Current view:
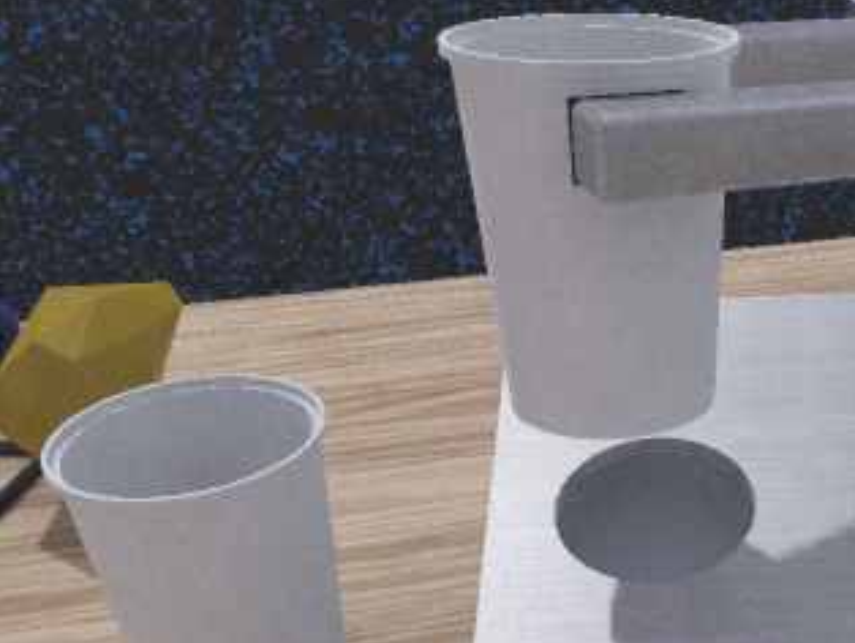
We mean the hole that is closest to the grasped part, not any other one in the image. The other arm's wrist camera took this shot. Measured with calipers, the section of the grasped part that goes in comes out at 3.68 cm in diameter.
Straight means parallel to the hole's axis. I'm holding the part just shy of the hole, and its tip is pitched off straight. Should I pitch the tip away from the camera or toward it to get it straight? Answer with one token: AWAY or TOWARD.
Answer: AWAY
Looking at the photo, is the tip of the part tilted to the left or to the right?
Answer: To the left.
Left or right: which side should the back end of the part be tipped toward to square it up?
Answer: Left
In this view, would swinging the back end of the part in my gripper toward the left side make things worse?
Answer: No
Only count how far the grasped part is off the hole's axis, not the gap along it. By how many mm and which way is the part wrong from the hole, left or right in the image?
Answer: 6 mm left
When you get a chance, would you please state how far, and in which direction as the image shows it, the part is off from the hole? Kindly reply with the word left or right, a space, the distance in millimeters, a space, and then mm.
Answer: left 6 mm
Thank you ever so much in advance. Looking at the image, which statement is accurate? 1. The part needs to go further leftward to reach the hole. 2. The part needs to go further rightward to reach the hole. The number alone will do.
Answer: 2
